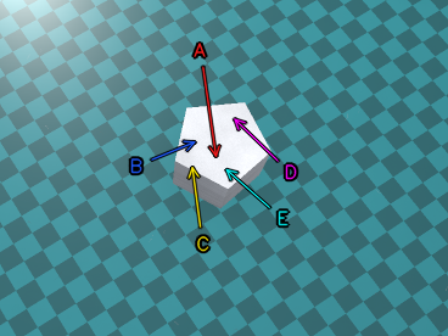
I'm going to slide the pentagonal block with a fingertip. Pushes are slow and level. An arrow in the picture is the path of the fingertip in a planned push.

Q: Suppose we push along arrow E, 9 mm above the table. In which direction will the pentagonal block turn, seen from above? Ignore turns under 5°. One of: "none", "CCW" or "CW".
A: none
